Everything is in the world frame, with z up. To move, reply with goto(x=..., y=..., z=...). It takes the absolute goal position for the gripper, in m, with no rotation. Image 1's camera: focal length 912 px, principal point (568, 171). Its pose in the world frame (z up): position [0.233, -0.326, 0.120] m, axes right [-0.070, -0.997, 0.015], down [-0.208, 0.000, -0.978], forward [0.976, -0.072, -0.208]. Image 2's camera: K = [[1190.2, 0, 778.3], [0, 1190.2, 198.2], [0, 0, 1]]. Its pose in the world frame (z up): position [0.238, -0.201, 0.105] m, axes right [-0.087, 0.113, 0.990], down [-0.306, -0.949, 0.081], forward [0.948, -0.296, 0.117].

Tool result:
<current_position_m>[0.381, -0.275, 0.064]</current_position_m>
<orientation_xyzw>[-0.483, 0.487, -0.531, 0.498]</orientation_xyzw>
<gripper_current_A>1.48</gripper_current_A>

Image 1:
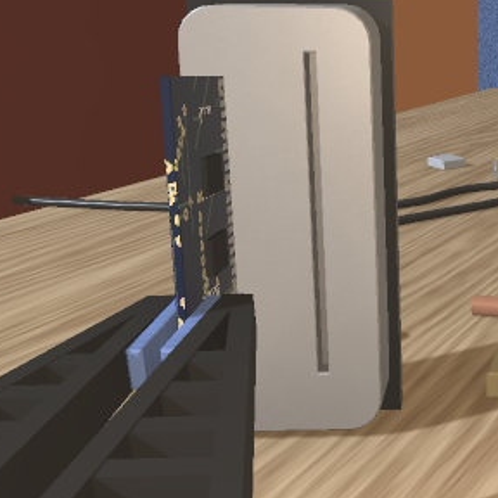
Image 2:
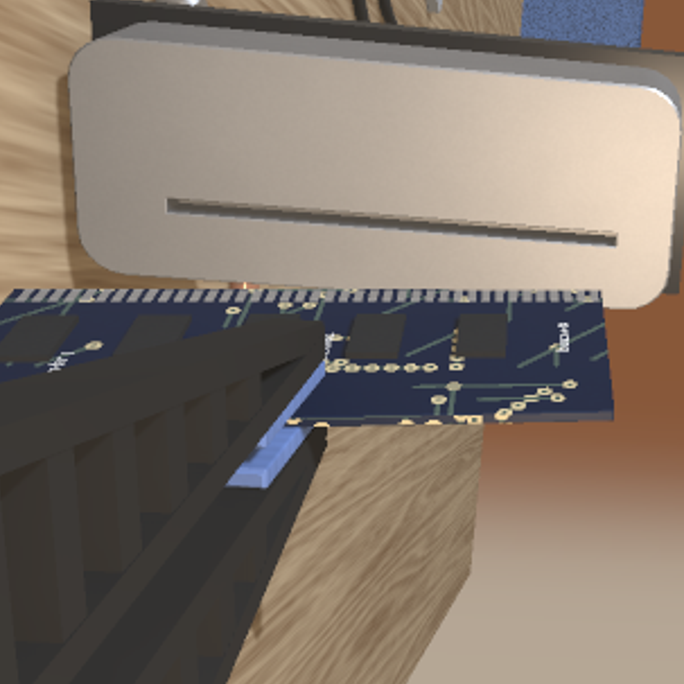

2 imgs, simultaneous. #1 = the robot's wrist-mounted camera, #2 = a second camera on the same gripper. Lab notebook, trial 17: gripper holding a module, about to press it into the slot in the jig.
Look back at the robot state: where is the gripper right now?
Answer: [0.381, -0.275, 0.064]
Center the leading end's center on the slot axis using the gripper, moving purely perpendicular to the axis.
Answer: goto(x=0.381, y=-0.281, z=0.064)
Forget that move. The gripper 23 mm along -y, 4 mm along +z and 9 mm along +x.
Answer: goto(x=0.390, y=-0.298, z=0.068)
